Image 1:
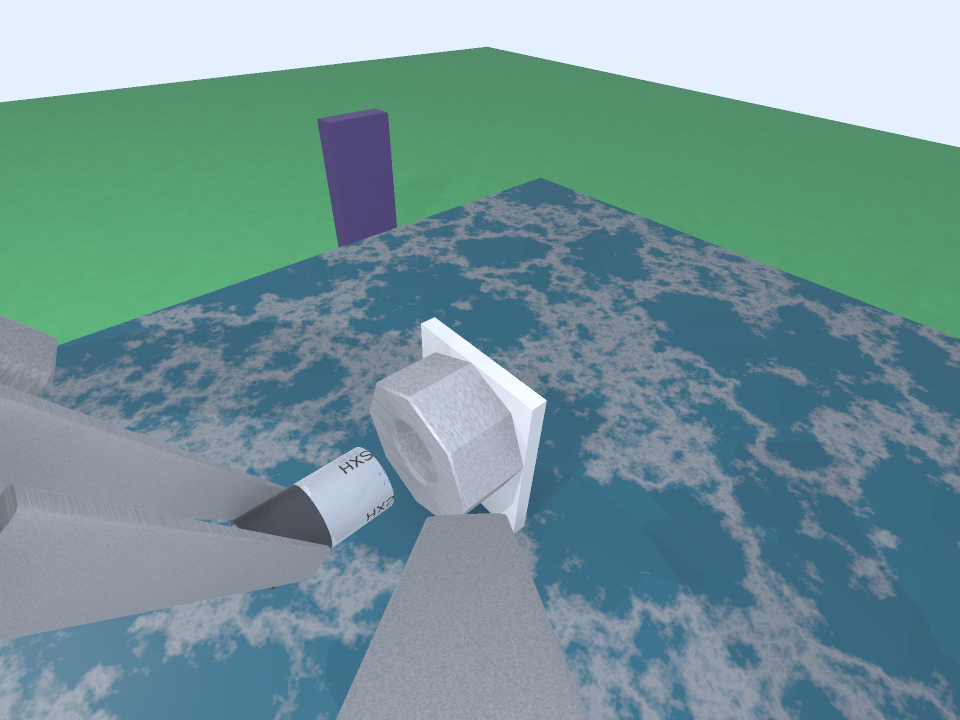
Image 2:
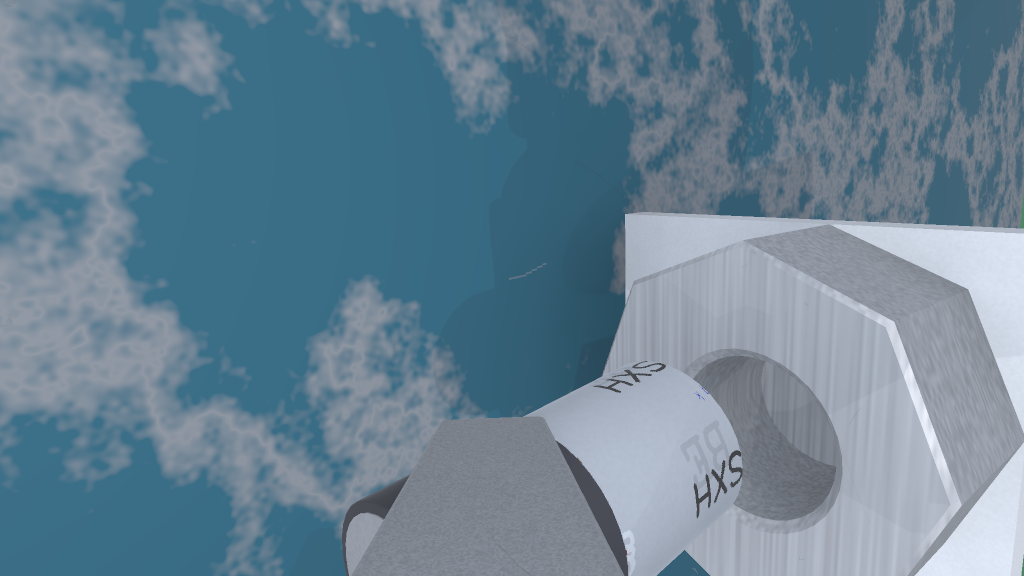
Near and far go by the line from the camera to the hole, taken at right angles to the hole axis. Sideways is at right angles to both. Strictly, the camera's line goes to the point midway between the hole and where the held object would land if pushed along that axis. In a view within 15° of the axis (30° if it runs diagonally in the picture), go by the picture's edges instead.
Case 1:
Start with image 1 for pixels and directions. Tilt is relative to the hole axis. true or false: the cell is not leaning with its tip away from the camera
false

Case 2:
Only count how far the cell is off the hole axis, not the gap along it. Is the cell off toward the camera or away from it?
away
